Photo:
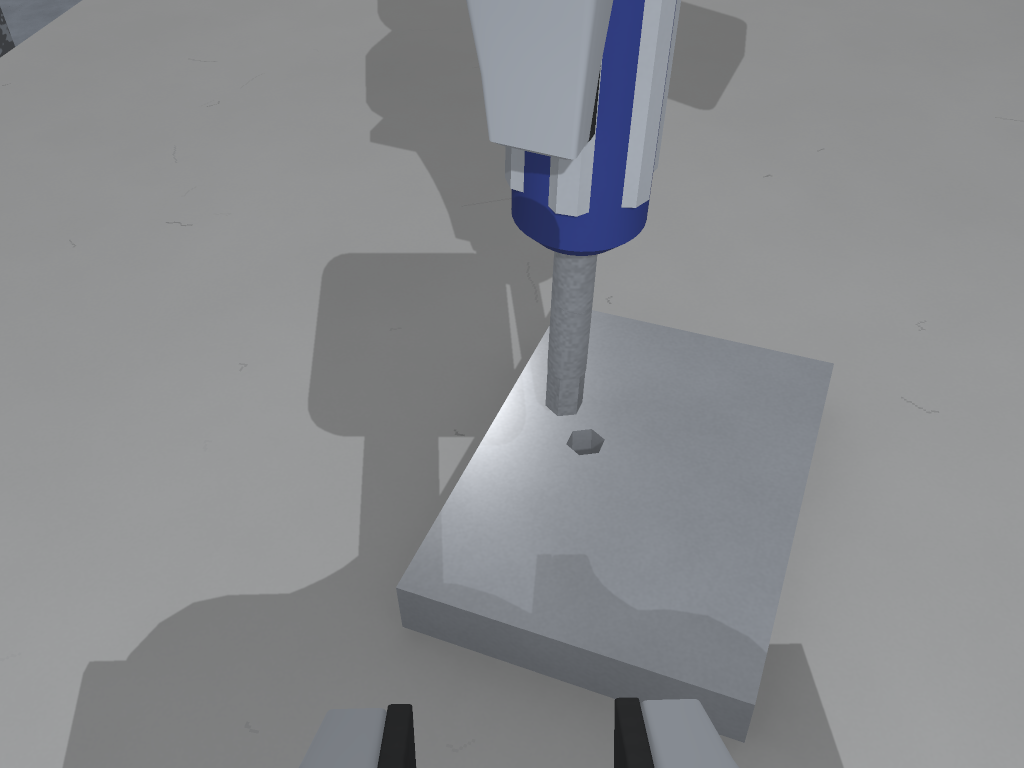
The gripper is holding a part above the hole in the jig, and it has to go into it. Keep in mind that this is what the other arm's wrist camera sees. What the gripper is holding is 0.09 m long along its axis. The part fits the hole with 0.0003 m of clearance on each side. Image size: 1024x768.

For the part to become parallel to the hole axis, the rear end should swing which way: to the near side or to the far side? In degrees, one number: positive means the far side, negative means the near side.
2

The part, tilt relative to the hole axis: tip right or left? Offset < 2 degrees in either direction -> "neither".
left

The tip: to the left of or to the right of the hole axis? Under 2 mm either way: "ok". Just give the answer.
left

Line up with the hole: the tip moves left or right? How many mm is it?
4.4 mm right

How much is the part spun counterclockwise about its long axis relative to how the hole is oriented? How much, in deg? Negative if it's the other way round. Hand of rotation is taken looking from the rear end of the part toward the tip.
0
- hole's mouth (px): [585, 441]
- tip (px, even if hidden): [563, 405]
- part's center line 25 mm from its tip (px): [571, 302]
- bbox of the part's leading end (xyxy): [548, 395, 579, 415]
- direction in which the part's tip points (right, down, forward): [-0.02, 0.72, 0.69]
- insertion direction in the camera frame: [0.02, 0.74, 0.67]
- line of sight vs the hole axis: 45 degrees
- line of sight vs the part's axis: 45 degrees
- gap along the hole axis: 9.6 mm
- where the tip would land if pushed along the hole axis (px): [563, 441]
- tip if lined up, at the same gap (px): [587, 406]
